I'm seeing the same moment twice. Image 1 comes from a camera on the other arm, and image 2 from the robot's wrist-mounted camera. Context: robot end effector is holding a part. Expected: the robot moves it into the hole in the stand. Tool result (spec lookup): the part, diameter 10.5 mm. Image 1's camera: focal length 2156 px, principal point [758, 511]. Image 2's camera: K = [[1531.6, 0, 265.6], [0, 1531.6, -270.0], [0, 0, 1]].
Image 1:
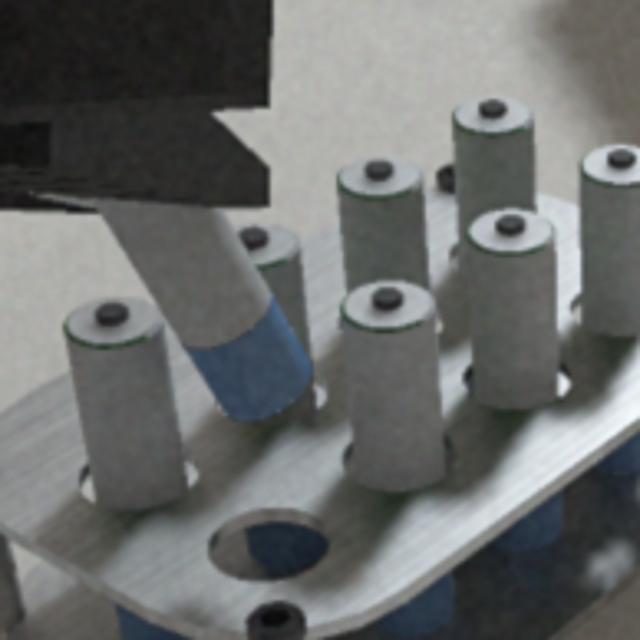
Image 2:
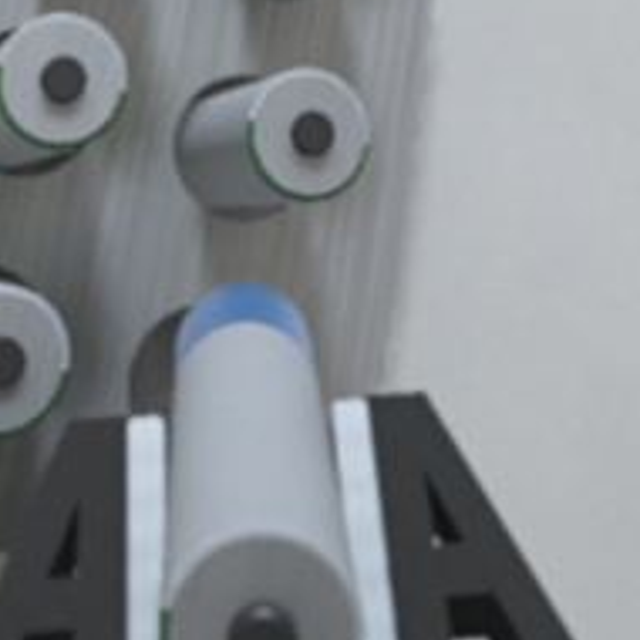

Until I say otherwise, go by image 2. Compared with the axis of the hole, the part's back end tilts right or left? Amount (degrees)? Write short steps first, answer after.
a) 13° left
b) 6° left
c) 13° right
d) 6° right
Tip at [243, 348]
30 mm back along its center line: [254, 514]
If it were straight, that would be at [372, 382]
The difference has a component of 110.7 px left
At about 15.82 px/mm, that's 110.7 / 15.82 = 7.0 mm
Its back end leans asin(7.0 / 30) = 13° that way, so its tip points right
So: a

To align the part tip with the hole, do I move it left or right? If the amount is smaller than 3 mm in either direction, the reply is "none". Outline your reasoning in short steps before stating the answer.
Tip at [243, 348], hole at [201, 384]
Gap along the axis ≈ 17.9 mm
Pushed straight in, it lands at [190, 335]
Its miss has a component of 10.8 px left
Scale that way ≈ 10.9 px/mm
Offset = 10.8 / 10.9 = 1.0 mm
So: none

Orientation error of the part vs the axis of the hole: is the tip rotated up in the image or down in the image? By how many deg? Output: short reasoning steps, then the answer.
Tip at [243, 348]
30 mm back along its center line: [254, 514]
If it were straight, that would be at [372, 382]
The difference has a component of 131.2 px down in the image
At about 18.19 px/mm, that's 131.2 / 18.19 = 7.2 mm
Its back end leans asin(7.2 / 30) = 14° that way, so its tip points up in the image
So: Up, 14°

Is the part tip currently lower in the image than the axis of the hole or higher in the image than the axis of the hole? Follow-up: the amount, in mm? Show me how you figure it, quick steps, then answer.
Tip at [243, 348], hole at [201, 384]
Gap along the axis ≈ 17.9 mm
Pushed straight in, it lands at [190, 335]
Its miss has a component of 49.4 px up in the image
Scale that way ≈ 12.08 px/mm
Offset = 49.4 / 12.08 = 4.1 mm
So: Higher, 4.1 mm
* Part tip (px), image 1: [267, 388]
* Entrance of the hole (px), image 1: [269, 544]
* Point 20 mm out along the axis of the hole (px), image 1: [250, 393]
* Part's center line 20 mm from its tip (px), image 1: [181, 243]
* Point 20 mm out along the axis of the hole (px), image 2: [262, 407]
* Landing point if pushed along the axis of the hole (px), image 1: [283, 521]
